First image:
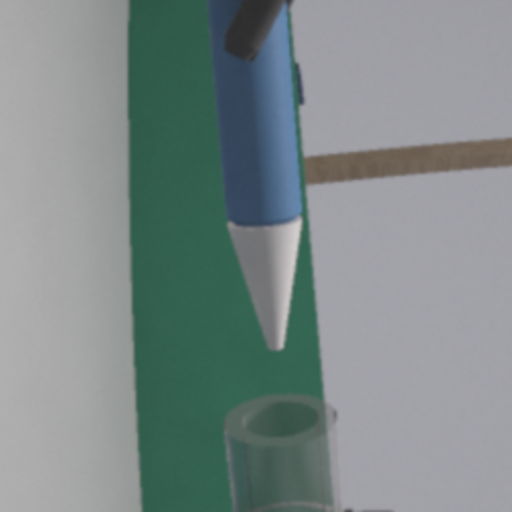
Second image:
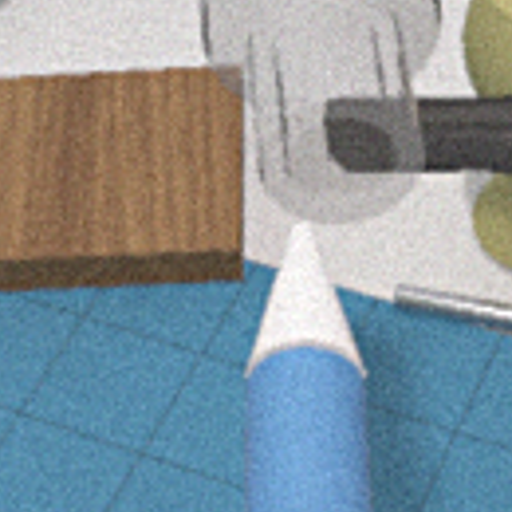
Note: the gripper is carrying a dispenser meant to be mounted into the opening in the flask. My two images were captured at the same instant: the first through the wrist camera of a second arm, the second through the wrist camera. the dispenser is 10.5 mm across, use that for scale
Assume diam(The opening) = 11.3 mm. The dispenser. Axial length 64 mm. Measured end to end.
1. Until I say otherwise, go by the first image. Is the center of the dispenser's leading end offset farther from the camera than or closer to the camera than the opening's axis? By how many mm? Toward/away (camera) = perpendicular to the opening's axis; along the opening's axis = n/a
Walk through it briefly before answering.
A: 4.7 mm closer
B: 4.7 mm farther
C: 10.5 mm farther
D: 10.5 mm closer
The first image: leading end at [275, 347], opening at [280, 418]
The second image: leading end at [302, 231], opening at [341, 162]
Let g be the gap along the axis, d the offset away from the first image's camera, and s the offset to the right in the first image
s ≈ 0.1 mm
In the first image it looks 10.5 mm out along the axis: 0.89 g + 0.46 d = 10.5
In the second image it looks -4.7 mm across the axis (right is positive): -1.0 d - 0.01 s = -4.7
Solving: g = 9.4 mm, d = 4.7 mm
Final answer: B
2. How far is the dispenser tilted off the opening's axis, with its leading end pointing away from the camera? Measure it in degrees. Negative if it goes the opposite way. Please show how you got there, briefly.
If it were straight, the dispenser would be seen about 67° from end-on
It's seen about 71° from end-on
Its tail end leans 71 - 67 = 4° farther from the camera, so its leading end points closer to the camera
Final answer: -4
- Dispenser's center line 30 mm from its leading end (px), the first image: [258, 144]
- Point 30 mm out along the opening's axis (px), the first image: [264, 220]
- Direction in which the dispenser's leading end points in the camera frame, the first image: [0.07, 0.94, 0.35]
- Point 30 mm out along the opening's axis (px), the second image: [373, 383]
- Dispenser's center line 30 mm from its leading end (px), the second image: [307, 476]
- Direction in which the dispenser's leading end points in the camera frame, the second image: [-0.05, -0.71, 0.70]
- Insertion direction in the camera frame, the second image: [-0.11, -0.69, 0.71]
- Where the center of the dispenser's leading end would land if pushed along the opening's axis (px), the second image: [294, 168]
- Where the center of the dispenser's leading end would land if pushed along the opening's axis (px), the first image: [280, 404]
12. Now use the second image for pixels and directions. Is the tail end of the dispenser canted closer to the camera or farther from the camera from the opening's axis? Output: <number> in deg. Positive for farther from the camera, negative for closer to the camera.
1
